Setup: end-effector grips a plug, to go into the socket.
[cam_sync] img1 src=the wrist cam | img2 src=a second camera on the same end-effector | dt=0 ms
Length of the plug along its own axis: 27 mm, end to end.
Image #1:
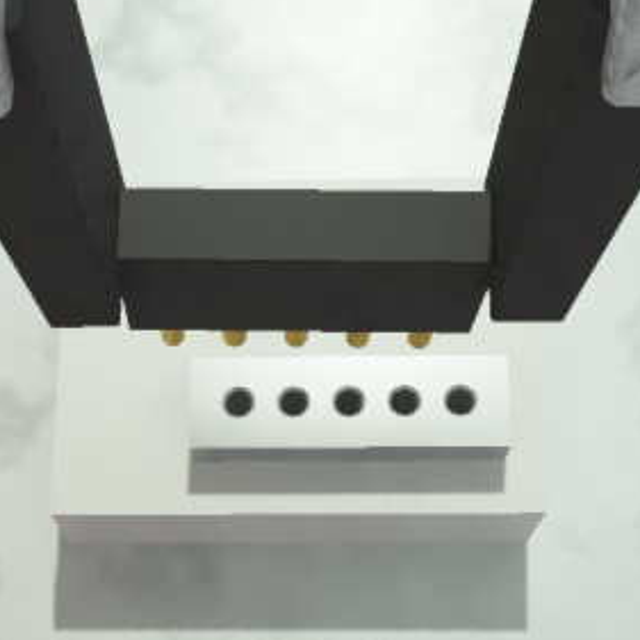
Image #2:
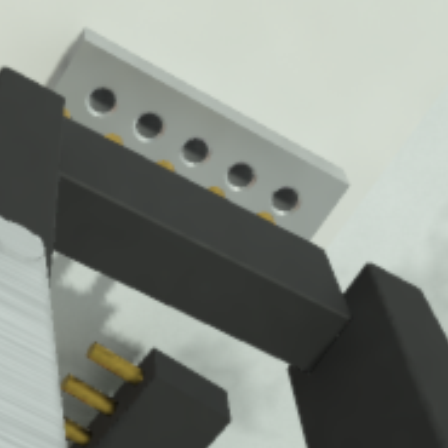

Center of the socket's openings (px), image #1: [348, 401]
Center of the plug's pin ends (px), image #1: [296, 336]
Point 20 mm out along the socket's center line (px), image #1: [354, 340]
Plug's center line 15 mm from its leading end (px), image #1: [301, 280]
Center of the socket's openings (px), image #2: [195, 152]
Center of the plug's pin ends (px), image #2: [163, 170]
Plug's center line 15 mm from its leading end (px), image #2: [173, 224]
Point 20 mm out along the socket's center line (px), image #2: [205, 212]
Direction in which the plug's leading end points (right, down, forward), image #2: [-0.04, -0.41, 0.91]
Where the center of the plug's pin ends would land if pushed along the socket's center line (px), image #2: [157, 120]
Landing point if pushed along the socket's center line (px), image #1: [296, 391]
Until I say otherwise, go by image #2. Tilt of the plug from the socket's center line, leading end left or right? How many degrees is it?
Left, 2°
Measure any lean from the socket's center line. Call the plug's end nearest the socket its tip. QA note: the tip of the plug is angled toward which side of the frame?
Left
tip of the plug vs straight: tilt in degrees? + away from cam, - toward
-2°
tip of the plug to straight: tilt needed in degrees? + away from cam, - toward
+2°
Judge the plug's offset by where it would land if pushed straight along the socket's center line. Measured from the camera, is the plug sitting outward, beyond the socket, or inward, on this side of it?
Inward
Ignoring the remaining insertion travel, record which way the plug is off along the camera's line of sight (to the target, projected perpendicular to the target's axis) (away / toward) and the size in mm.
Toward, 5.9 mm
